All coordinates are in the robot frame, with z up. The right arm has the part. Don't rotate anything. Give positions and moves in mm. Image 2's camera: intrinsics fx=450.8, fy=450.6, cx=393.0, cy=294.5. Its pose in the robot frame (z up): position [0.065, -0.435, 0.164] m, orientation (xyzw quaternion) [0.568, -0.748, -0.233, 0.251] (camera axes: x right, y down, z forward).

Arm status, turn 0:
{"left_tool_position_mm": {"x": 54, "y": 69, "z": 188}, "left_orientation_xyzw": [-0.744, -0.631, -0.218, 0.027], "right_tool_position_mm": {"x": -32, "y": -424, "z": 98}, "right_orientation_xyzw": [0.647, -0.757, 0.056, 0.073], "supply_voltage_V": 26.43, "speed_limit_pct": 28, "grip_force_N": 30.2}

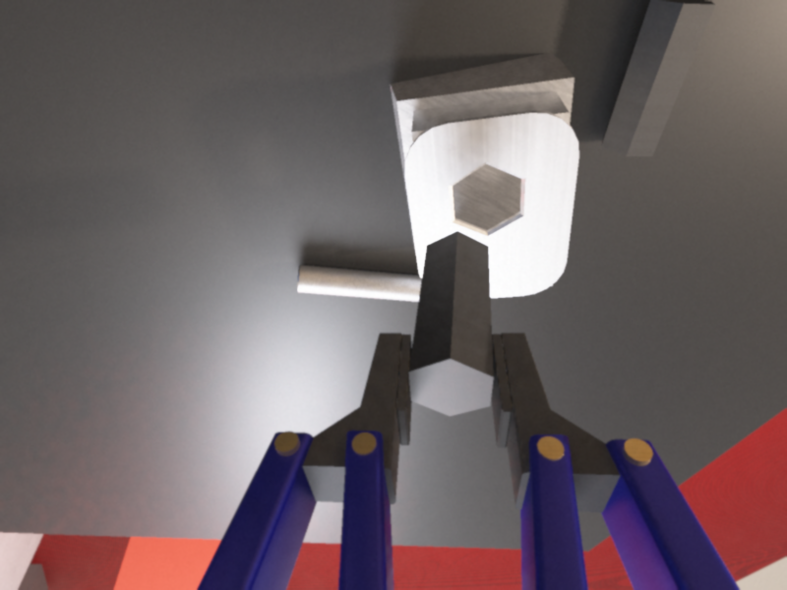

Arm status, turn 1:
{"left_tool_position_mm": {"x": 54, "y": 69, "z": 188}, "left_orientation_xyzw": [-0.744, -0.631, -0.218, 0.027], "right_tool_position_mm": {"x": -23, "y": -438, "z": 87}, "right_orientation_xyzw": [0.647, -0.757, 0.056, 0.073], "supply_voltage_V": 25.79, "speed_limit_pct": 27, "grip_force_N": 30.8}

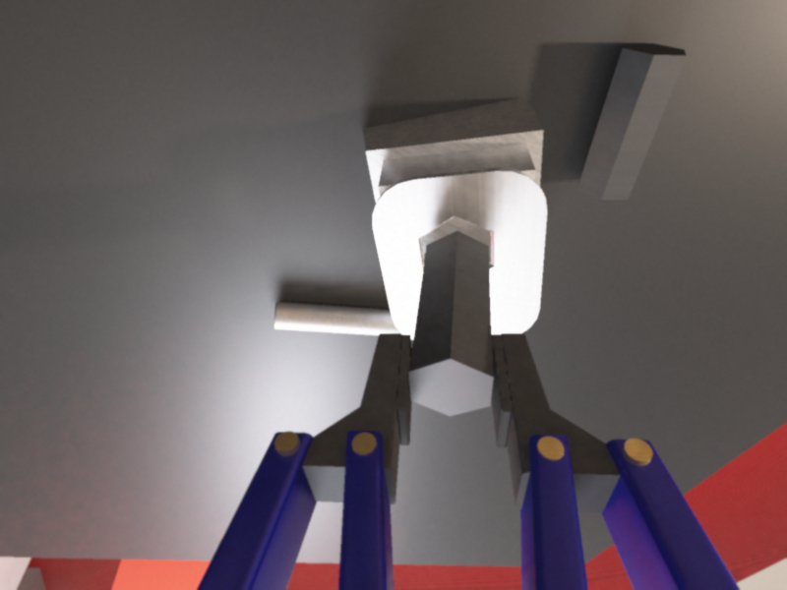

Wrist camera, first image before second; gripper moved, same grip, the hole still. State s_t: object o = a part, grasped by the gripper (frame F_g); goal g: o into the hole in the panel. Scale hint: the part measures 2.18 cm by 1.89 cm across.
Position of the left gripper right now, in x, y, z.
{"x": 54, "y": 69, "z": 188}

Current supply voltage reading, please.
25.79 V

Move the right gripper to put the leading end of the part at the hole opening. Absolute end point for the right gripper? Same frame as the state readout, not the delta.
{"x": -24, "y": -439, "z": 82}
